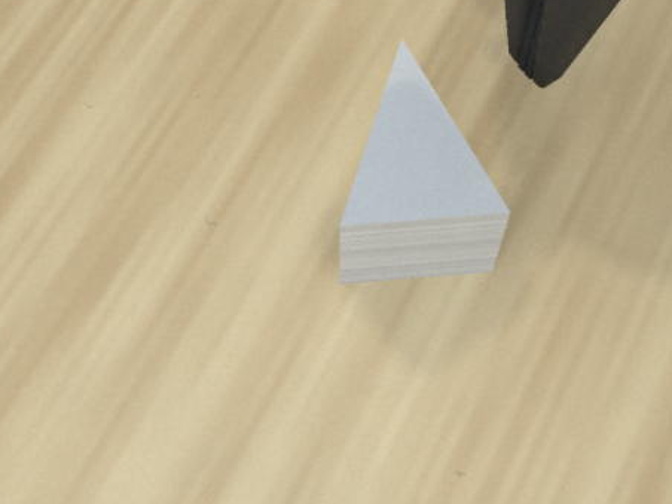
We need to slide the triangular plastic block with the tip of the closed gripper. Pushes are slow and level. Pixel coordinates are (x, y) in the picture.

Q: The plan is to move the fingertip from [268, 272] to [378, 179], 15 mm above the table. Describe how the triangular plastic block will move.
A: It slides along with almost no turn.
